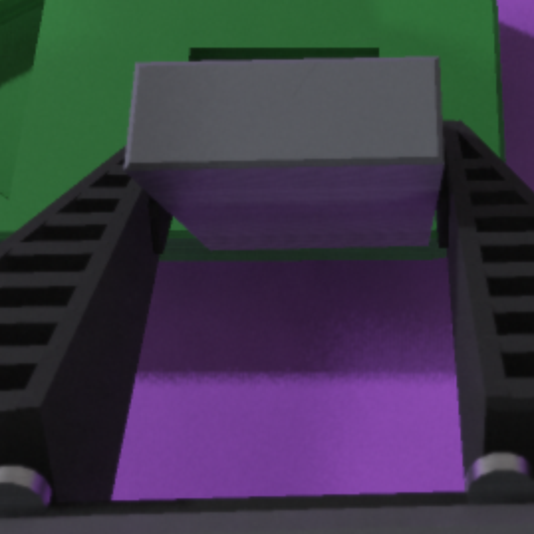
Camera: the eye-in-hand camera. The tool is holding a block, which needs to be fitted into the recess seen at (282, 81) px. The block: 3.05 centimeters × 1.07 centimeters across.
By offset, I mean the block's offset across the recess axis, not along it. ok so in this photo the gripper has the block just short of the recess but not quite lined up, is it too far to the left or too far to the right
too far to the right
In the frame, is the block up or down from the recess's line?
It's down from the line in the frame.
